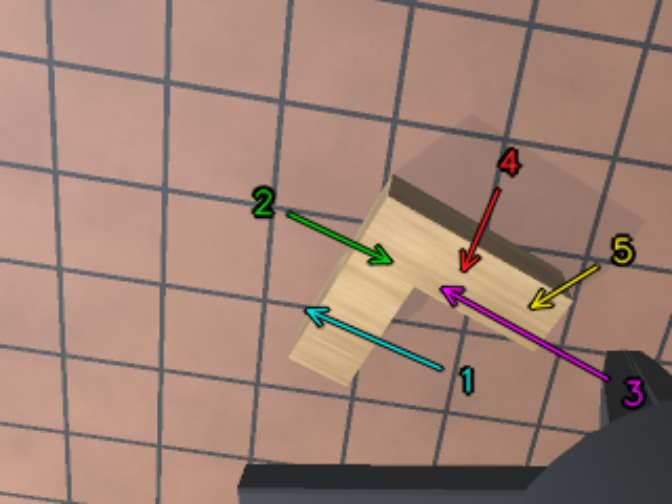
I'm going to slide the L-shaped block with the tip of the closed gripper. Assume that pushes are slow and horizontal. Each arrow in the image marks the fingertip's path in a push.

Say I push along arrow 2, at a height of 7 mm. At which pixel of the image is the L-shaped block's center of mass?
[418, 280]

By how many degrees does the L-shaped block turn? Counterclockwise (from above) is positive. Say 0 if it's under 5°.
0
